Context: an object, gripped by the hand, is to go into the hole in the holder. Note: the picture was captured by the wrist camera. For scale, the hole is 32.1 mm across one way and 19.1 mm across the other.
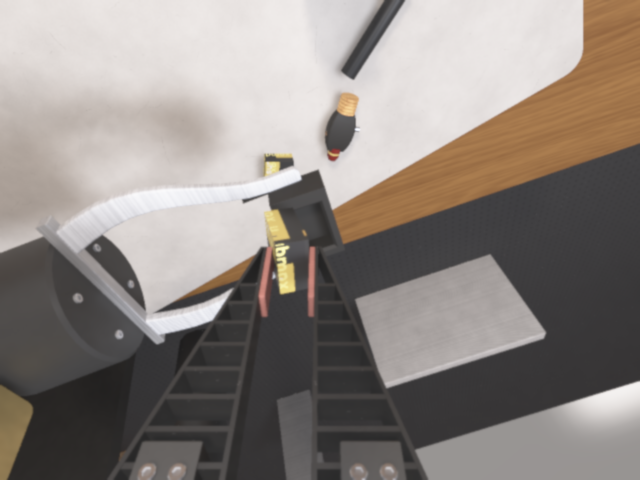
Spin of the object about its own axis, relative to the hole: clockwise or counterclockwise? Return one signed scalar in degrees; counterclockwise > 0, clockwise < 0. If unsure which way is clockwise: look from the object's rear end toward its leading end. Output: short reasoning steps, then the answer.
Across its leading end, its midline runs from (266, 234) to (294, 230)
Matched to the hole, that would run from (267, 238) to (293, 227)
So it's rolled about 16° clockwise
Answer: -16
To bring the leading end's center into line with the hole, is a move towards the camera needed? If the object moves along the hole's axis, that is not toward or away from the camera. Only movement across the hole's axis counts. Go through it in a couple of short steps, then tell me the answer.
Leading end at (280, 232), hole at (311, 231)
Gap along the axis ≈ 2.7 mm
Pushed straight in, it lands at (280, 229)
Its miss has a component of 7.7 px towards the camera
Scale that way ≈ 1.42 px/mm
Offset = 7.7 / 1.42 = 5.4 mm
Answer: no
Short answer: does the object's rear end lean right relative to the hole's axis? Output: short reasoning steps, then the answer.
Leading end at (280, 232)
30 mm back along its center line: (292, 263)
If it were straight, that would be at (285, 270)
The difference has a component of 8.0 px right
At about 2.1 px/mm, that's 8.0 / 2.1 = 3.8 mm
Its rear end leans asin(3.8 / 30) = 7° that way, so its leading end points left
Answer: yes
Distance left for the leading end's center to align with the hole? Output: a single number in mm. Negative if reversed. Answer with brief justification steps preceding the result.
Leading end at (280, 232), hole at (311, 231)
Gap along the axis ≈ 2.7 mm
Pushed straight in, it lands at (280, 229)
Its miss has a component of 30.6 px left
Scale that way ≈ 1.81 px/mm
Offset = 30.6 / 1.81 = 16.9 mm
Answer: -16.9
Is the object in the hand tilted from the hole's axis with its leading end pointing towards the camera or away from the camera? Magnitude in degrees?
6° away
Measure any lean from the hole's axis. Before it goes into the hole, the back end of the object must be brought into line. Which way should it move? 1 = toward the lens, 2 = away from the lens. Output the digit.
2
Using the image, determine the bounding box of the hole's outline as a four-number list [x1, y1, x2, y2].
[286, 203, 334, 256]
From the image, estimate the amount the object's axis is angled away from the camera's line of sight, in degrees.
32
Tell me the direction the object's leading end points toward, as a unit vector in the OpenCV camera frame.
[-0.28, -0.51, 0.82]
